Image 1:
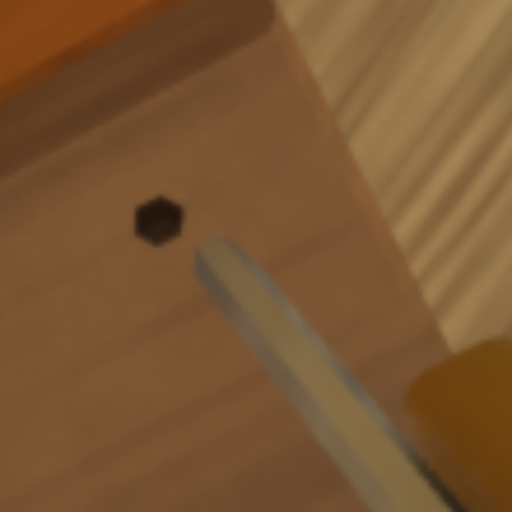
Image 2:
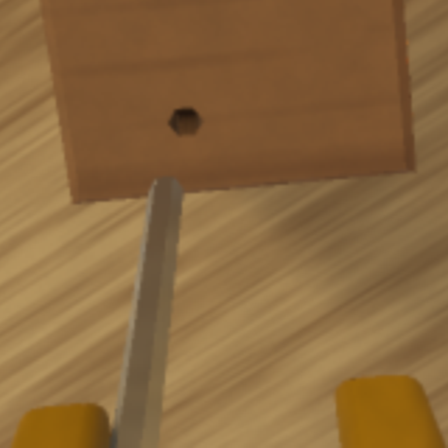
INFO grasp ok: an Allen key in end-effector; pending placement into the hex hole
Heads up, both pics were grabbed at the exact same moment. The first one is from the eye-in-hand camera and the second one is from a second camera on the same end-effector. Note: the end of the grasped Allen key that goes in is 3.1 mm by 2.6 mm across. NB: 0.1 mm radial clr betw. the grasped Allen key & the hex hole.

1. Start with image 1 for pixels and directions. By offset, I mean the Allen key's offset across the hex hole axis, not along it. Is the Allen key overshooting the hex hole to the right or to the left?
right
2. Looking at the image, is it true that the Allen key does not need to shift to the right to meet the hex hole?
Yes
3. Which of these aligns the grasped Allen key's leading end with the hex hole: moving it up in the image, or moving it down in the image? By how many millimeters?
down, 1.0 mm
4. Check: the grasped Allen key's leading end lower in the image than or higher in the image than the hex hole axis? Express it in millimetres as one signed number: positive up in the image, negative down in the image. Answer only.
1.0
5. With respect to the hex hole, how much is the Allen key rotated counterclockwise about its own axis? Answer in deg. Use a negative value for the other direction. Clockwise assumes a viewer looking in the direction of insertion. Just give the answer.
0.0
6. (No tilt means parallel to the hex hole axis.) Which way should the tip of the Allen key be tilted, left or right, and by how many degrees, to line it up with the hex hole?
Right, 1.7 degrees
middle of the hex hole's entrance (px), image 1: [158, 221]
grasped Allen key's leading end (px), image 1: [217, 259]
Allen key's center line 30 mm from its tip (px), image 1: [417, 510]
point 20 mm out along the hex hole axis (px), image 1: [244, 338]
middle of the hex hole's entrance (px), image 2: [185, 122]
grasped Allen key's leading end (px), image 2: [166, 189]
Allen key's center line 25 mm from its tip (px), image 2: [139, 402]
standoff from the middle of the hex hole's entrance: 10.2 mm
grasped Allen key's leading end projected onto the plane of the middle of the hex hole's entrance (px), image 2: [172, 126]
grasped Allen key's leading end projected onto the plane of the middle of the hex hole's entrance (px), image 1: [175, 205]
